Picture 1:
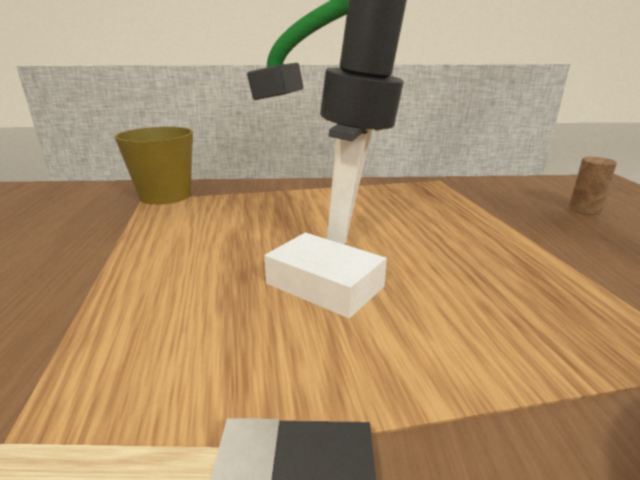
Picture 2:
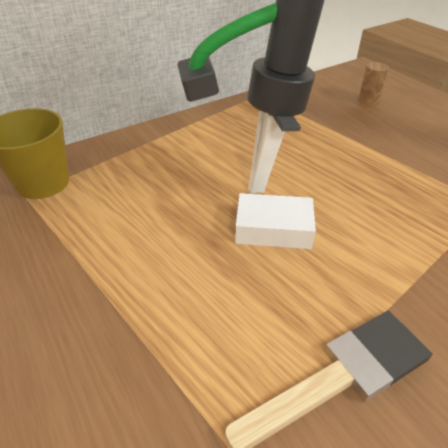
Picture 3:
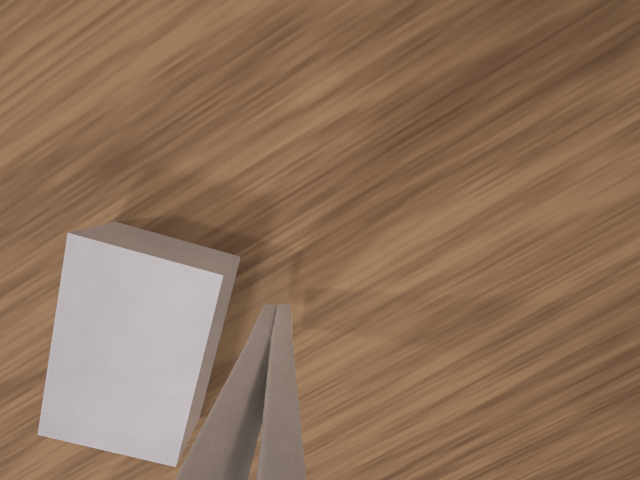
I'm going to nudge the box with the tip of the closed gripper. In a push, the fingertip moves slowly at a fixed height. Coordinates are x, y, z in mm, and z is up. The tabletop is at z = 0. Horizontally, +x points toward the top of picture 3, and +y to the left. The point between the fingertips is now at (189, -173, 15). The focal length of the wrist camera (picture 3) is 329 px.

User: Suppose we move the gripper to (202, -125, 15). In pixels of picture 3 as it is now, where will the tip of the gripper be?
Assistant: (153, 291)

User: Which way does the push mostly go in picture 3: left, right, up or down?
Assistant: left

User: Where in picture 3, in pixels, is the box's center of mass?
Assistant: (144, 340)

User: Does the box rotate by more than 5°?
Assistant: Yes.
